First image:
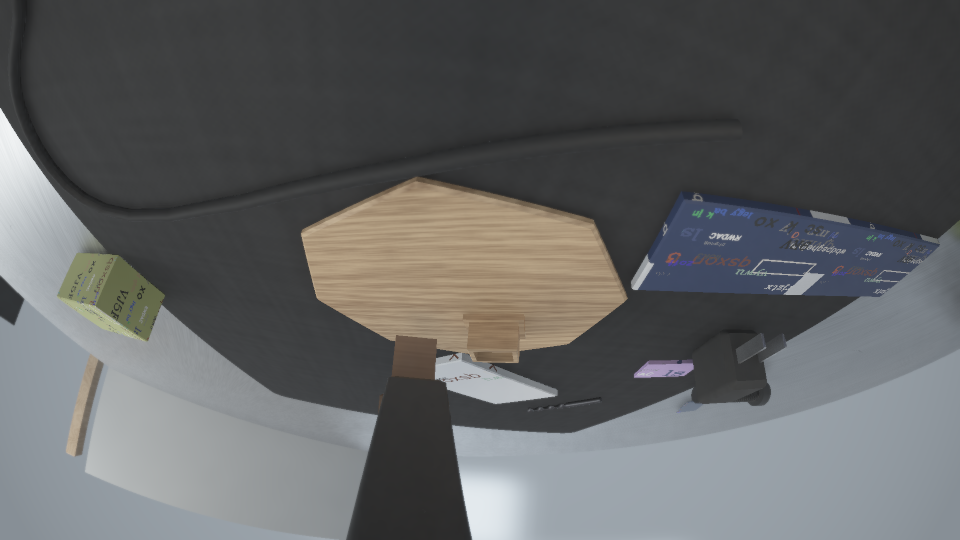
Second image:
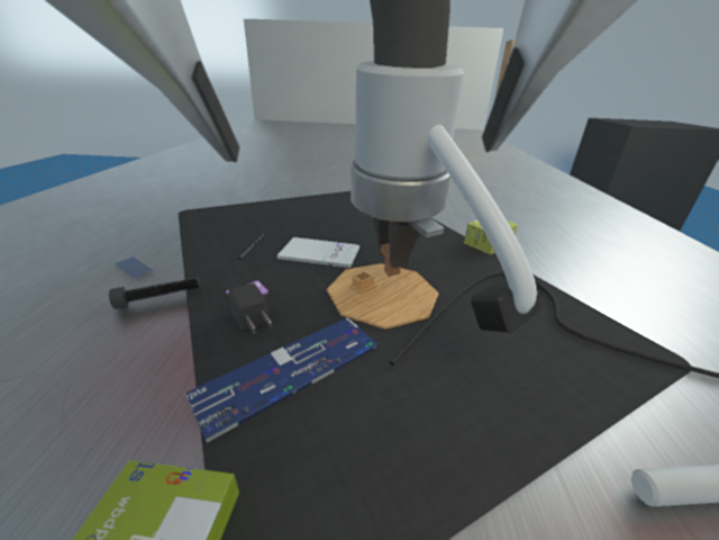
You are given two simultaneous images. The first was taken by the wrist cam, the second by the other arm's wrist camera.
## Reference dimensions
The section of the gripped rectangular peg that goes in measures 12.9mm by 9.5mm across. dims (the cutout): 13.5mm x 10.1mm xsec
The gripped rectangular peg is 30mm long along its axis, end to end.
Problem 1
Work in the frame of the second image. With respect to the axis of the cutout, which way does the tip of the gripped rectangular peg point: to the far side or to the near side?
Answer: Far side

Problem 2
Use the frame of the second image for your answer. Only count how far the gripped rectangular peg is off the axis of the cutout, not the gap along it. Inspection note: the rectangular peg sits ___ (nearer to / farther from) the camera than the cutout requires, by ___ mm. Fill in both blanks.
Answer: Farther from, 7 mm

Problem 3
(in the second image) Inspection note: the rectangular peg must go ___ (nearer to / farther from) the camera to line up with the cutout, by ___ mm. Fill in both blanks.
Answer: Nearer to, 7 mm

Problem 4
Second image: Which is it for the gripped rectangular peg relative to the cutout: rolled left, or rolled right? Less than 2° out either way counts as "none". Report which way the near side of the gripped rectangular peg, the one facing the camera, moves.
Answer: Left

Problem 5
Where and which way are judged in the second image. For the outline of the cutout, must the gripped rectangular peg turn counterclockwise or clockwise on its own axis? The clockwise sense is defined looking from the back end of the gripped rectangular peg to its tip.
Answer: Counterclockwise
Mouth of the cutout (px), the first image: (493, 356)
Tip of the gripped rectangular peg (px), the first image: (415, 343)
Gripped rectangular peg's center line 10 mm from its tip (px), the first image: (413, 372)
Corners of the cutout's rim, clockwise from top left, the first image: (472, 351), (512, 352), (513, 361), (476, 360)
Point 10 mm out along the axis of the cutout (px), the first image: (492, 384)
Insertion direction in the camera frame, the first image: [0.07, -0.85, 0.52]
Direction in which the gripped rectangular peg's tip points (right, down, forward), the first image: [0.00, -0.81, 0.58]
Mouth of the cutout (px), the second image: (363, 276)
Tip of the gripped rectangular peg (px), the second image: (392, 272)
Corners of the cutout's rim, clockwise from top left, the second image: (354, 276), (364, 271), (371, 275), (362, 280)
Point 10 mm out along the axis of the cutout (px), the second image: (363, 267)
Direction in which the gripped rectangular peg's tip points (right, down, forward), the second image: [-0.03, 0.82, 0.58]
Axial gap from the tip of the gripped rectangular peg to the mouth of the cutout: 2 mm
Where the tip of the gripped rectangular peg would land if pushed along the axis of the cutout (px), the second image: (391, 274)
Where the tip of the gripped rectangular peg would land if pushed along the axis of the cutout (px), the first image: (416, 338)

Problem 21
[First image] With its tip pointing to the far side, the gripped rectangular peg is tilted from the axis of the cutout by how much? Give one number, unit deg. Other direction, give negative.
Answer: 5

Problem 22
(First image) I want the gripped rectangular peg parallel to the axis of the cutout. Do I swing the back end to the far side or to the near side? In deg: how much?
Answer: Far side, 5°
